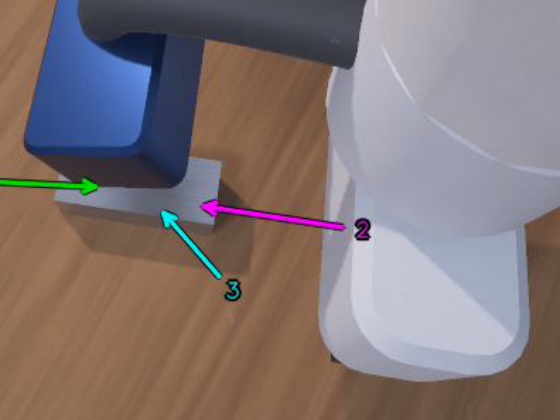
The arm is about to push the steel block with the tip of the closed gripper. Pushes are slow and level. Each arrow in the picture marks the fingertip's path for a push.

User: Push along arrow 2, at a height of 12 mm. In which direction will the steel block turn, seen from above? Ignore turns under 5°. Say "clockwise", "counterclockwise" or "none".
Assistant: none
